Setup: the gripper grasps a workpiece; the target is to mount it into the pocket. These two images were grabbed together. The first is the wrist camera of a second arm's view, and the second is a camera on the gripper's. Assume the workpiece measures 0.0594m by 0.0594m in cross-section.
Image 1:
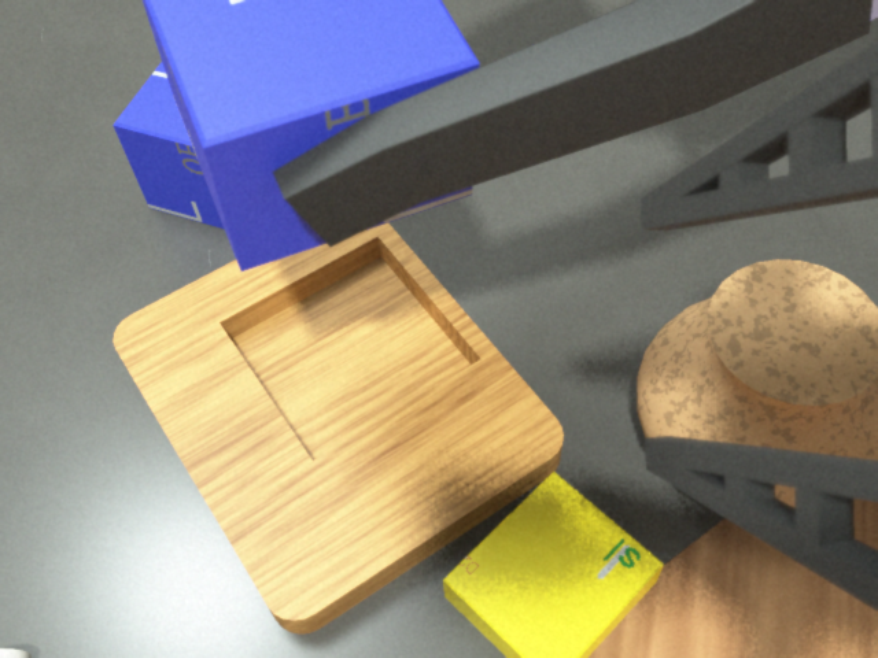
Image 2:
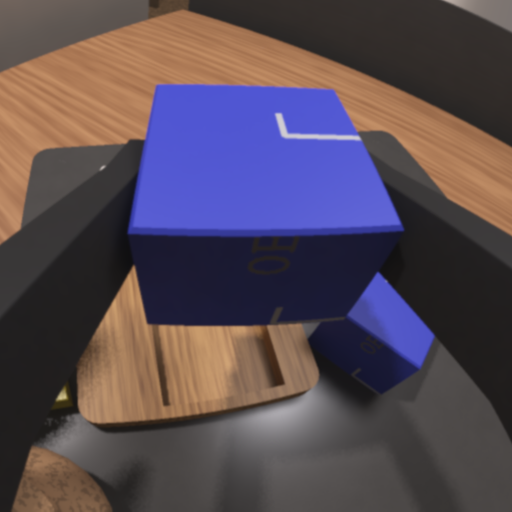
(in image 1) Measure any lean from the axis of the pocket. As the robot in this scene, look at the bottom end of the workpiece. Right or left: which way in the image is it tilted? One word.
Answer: left
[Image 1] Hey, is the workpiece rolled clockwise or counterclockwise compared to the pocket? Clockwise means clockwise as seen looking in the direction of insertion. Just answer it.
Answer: Clockwise
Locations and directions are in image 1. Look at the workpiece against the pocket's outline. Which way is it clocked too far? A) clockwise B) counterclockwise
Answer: A
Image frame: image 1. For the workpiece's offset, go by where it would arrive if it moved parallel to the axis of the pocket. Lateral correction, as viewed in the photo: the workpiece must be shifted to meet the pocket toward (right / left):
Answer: Left
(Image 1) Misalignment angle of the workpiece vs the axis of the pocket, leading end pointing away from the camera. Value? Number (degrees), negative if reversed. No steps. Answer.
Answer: 4
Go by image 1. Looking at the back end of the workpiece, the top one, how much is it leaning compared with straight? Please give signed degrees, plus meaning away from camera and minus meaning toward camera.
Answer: -4°
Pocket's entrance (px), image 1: [347, 340]
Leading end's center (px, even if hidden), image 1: [318, 147]
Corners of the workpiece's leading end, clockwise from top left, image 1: [179, 102], [382, 42], [466, 195], [244, 269]
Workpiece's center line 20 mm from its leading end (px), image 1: [310, 91]
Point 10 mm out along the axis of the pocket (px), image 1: [344, 323]
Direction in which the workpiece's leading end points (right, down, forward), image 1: [-0.01, 0.50, 0.87]
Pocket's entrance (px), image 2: [214, 342]
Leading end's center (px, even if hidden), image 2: [242, 247]
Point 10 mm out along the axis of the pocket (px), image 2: [216, 335]
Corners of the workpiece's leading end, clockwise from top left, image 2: [164, 187], [306, 188], [338, 318], [150, 322]
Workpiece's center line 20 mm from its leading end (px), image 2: [249, 209]
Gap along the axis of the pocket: 92 mm
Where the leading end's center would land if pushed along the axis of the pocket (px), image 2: [209, 347]
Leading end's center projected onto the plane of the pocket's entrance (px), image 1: [358, 342]
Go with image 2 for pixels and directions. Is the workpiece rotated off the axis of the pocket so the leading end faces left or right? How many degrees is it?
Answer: 4 deg right
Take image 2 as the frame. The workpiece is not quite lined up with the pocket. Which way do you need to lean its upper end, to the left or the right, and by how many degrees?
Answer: To the right, 4°
